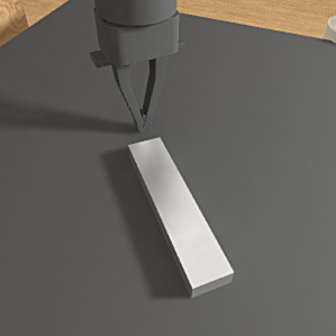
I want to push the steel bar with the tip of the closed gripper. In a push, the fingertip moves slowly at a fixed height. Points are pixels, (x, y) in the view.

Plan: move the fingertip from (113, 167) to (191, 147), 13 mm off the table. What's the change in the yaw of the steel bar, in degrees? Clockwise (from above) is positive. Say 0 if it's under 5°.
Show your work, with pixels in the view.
In the view, it goes mostly right.
The center of mass is at (173, 205).
The push's line passes above the center of mass.
Pushing right, above the center of mass, turns it clockwise.
Answer: 38
